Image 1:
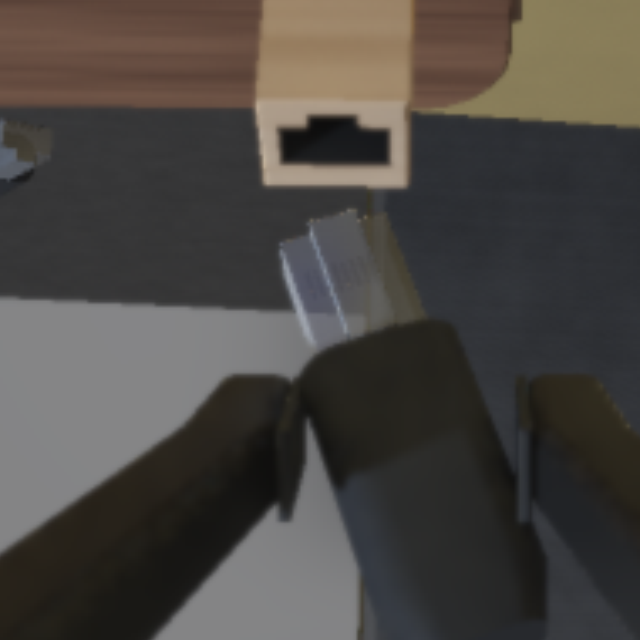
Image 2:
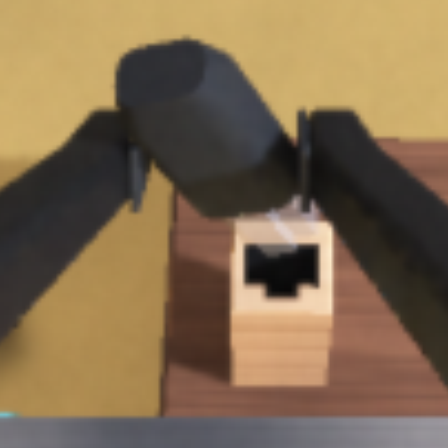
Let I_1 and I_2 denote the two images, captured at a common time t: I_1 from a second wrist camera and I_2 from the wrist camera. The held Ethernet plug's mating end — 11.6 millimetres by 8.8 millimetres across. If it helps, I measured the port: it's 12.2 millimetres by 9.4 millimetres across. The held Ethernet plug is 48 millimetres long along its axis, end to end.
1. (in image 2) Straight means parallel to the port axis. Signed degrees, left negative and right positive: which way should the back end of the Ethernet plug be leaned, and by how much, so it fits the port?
+19°
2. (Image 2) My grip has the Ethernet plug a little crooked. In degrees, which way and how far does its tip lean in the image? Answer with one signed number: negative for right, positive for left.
-19°
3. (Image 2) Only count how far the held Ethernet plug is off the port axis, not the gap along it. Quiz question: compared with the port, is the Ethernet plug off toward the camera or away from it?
Away from it
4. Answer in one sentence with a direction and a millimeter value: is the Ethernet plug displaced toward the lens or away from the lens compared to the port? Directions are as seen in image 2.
It is displaced 2.9 mm away from the lens.
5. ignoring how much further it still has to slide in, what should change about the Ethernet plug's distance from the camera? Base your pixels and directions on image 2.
make it closer
